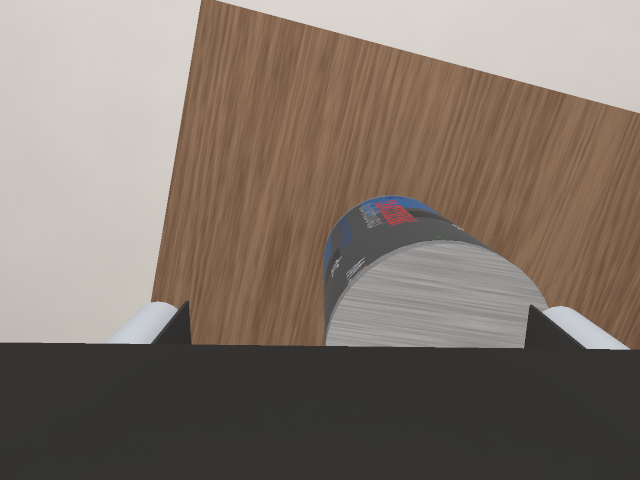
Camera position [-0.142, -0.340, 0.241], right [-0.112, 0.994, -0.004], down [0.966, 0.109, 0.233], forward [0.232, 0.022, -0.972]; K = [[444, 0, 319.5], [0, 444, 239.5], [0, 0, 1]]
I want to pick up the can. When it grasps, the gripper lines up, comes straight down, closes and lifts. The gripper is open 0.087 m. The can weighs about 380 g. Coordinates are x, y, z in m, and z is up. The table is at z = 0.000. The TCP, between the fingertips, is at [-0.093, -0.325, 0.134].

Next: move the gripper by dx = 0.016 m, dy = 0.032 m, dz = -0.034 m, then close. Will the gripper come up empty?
No.

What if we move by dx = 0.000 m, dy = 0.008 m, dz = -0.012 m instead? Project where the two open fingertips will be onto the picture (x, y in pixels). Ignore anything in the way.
[231, 316] and [535, 320]

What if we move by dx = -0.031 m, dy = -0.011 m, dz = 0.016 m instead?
[121, 223] and [538, 228]

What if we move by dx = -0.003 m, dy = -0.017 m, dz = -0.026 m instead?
[161, 282] and [438, 285]

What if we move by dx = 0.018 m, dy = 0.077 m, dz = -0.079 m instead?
[413, 310] and [608, 312]

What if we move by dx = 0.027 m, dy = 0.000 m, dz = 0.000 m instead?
[186, 422] and [503, 425]

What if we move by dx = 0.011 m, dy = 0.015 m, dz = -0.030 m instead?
[259, 328] and [521, 331]
